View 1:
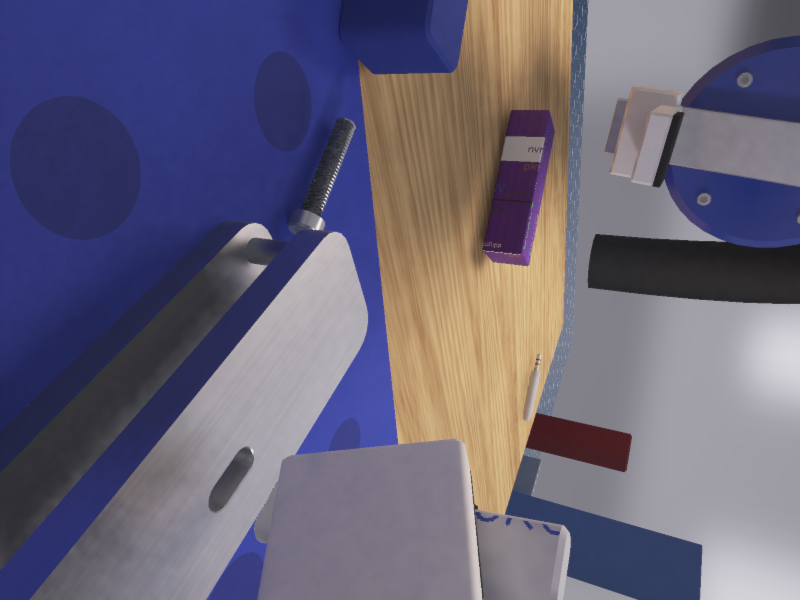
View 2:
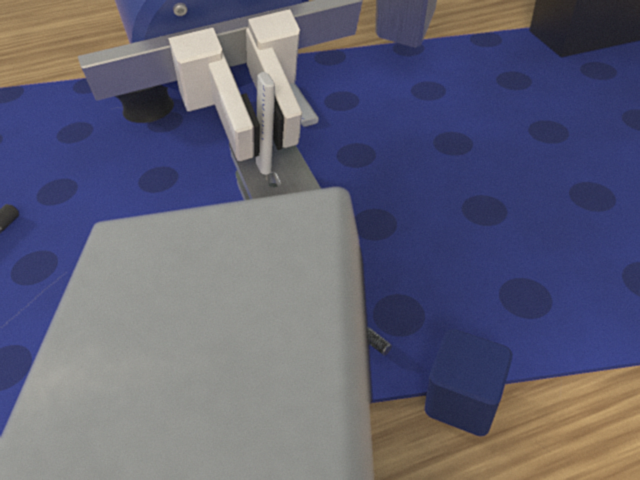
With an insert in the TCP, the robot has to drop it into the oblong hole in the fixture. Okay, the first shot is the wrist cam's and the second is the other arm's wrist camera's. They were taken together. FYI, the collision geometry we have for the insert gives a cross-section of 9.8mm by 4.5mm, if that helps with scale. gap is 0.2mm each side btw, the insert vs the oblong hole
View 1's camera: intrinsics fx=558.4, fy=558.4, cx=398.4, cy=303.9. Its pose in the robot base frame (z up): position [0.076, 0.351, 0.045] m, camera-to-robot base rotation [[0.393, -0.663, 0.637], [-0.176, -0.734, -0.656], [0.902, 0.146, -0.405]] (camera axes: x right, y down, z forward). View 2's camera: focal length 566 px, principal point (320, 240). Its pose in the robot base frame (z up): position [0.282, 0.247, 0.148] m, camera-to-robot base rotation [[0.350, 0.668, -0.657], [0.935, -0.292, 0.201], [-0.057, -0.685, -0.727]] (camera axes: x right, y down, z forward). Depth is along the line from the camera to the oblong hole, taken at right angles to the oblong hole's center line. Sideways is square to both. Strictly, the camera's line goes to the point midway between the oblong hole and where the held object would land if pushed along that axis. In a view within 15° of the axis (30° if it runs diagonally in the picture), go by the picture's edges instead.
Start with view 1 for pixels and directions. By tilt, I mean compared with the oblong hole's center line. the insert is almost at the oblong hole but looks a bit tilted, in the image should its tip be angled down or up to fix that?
its tip should be angled up.
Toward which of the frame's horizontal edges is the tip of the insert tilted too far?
Toward the bottom edge
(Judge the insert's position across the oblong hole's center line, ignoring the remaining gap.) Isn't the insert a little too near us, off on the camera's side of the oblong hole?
No
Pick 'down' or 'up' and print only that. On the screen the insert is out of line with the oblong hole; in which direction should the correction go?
up
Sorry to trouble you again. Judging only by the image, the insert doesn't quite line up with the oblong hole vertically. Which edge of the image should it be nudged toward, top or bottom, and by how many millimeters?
Top, 1.8 mm
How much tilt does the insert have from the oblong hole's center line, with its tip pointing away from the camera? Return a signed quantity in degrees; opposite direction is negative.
6.9
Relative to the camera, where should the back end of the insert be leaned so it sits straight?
Away from the camera
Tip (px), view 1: (271, 506)
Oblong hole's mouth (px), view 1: (232, 478)
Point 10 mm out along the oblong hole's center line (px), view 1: (288, 498)
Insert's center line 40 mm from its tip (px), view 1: (552, 568)
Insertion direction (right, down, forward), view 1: [-0.90, -0.15, 0.41]
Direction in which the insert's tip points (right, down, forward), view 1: [-0.89, 0.00, 0.46]
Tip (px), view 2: (263, 167)
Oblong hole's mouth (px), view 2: (272, 179)
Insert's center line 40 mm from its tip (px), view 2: (266, 81)
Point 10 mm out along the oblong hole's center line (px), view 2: (269, 160)
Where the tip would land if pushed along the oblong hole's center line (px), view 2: (265, 180)
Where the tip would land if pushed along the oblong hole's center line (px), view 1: (235, 494)
